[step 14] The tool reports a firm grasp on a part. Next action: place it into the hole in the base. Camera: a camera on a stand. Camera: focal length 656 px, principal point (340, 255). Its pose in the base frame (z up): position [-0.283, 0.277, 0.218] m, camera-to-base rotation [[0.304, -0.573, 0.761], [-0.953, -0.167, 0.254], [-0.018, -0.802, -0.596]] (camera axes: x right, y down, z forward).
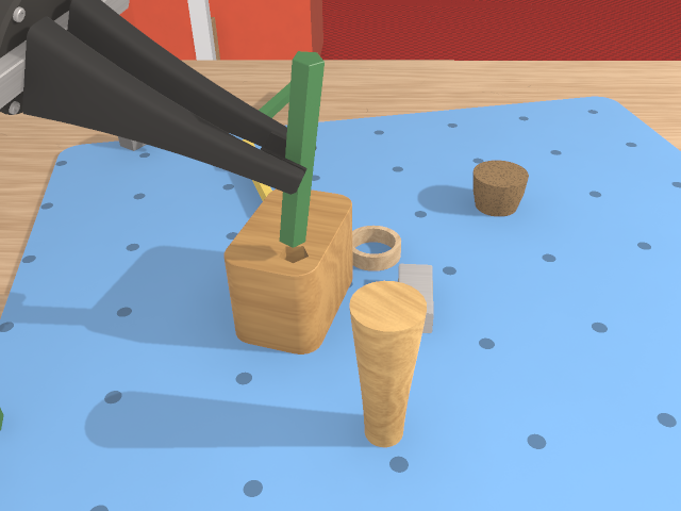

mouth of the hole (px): (293, 253)
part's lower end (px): (292, 239)
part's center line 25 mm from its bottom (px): (296, 193)
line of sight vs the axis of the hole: 54°
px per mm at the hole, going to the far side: 1.3
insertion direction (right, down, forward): [0.02, 0.80, 0.60]
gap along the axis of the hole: 8.4 mm
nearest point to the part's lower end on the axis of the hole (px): (292, 238)
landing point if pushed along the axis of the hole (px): (293, 254)
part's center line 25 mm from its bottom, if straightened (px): (288, 189)

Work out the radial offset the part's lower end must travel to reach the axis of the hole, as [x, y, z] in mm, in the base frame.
[0.8, 0.1, 0.0]

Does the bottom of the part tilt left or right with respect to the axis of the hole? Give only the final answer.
left

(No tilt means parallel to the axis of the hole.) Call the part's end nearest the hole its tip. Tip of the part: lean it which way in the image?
Right

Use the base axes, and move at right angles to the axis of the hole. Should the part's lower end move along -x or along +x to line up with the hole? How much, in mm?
0.8 mm +x

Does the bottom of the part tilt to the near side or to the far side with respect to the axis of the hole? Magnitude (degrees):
6° to the far side

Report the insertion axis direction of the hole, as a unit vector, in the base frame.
[0.00, 0.00, -1.00]
